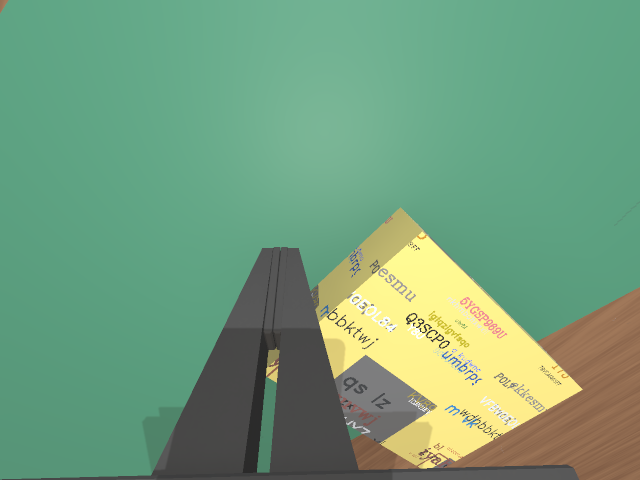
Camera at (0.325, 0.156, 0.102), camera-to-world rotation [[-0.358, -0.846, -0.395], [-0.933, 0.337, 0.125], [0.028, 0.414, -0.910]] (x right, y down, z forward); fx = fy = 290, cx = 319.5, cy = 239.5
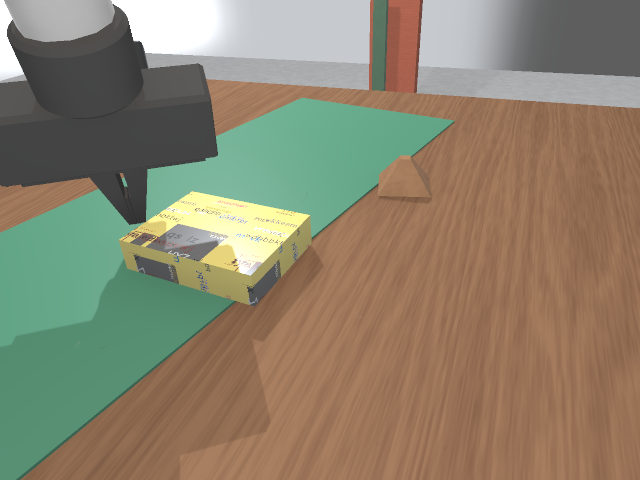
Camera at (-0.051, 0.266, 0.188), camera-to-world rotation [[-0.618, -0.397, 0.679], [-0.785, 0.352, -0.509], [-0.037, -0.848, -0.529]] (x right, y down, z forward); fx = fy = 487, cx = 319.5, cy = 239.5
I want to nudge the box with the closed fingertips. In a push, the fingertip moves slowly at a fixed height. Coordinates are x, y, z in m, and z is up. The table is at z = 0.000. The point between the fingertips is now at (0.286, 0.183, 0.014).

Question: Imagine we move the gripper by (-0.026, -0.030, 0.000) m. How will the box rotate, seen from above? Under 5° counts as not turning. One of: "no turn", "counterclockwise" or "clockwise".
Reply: clockwise
